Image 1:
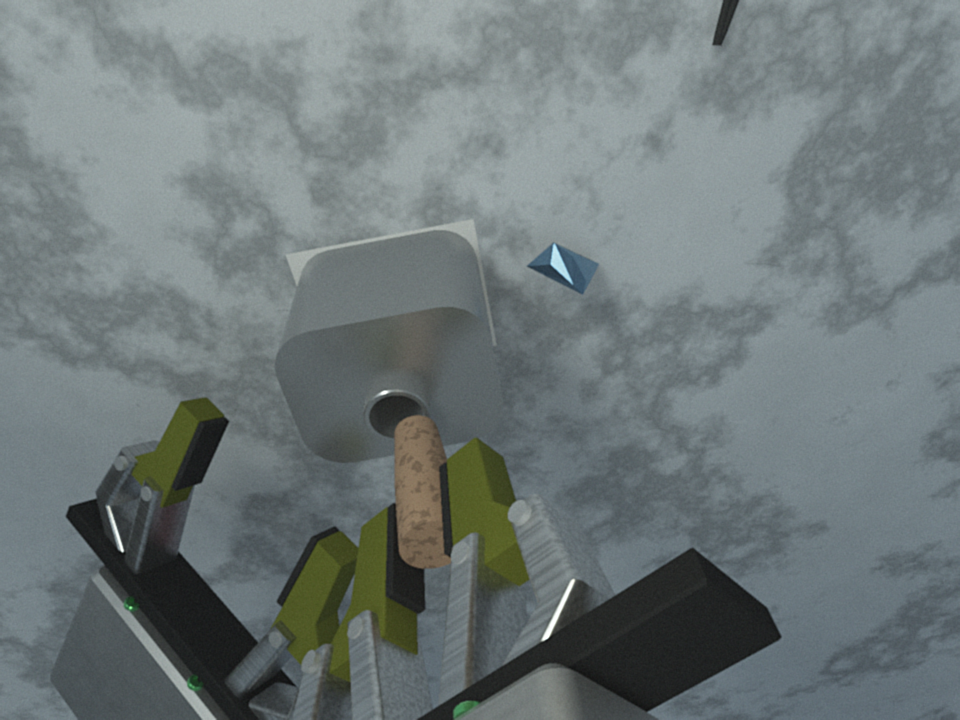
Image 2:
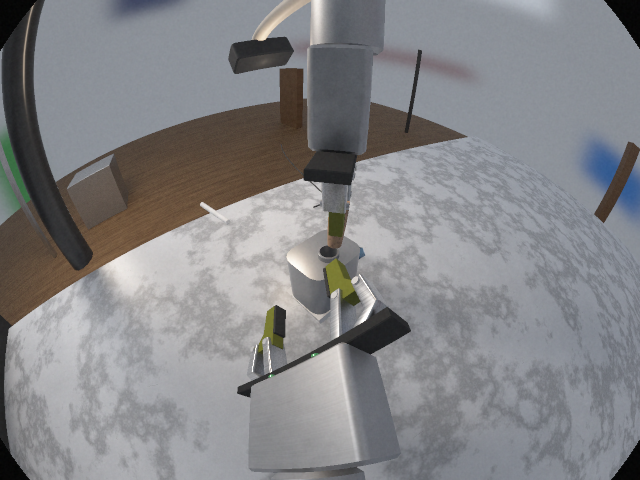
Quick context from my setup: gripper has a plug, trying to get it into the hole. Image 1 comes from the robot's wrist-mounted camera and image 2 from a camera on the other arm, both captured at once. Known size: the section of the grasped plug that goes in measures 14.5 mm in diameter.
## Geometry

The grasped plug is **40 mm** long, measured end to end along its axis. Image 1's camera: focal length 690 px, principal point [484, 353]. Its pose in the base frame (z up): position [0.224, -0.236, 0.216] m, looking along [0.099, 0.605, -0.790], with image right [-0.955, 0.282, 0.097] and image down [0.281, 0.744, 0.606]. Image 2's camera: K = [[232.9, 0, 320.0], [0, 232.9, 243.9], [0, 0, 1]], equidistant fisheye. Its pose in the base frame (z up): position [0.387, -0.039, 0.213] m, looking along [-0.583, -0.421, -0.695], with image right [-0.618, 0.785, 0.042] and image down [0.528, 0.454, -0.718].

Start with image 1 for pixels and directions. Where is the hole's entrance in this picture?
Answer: [396, 417]
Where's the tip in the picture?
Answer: [416, 432]
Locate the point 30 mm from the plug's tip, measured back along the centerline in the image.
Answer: [428, 513]
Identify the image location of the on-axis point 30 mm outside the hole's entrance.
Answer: [394, 495]
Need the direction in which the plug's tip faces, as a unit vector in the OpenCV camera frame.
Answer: [-0.18, -0.54, 0.82]
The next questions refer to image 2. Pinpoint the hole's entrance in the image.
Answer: [328, 251]
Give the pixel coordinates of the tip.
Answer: [334, 244]
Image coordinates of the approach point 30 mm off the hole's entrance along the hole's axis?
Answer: [329, 222]
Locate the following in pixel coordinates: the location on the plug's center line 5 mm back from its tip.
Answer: [335, 239]
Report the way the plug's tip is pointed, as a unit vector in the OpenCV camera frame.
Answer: [-0.07, 0.79, 0.61]
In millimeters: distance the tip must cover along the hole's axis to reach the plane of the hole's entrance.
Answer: 6 mm
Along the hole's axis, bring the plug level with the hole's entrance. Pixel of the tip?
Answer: [334, 249]
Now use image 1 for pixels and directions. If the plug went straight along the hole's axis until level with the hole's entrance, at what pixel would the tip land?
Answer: [416, 418]
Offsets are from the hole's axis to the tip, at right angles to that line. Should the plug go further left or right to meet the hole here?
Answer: left
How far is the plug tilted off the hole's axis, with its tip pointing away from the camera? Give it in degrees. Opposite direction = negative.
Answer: 1
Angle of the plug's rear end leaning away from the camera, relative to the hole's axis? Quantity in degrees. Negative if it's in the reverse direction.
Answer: -1
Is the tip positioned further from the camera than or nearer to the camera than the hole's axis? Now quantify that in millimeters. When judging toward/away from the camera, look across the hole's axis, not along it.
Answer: further, 1 mm
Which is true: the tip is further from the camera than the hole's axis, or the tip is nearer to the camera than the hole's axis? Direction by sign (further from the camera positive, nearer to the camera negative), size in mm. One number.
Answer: 1
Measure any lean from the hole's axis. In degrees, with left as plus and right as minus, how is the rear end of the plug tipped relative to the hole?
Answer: -5°
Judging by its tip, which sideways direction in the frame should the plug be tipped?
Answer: Right
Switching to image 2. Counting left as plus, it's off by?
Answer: -5 mm
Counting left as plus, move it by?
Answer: 5 mm
